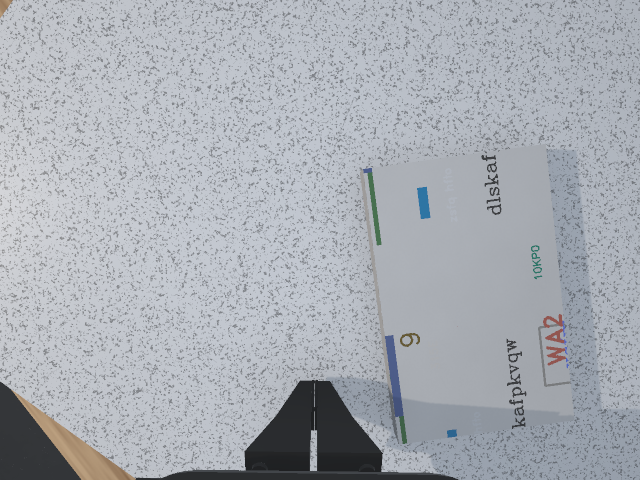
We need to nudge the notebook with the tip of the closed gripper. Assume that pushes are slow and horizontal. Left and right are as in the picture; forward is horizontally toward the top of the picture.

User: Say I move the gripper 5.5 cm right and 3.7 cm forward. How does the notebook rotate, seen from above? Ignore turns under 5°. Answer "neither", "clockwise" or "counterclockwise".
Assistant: neither
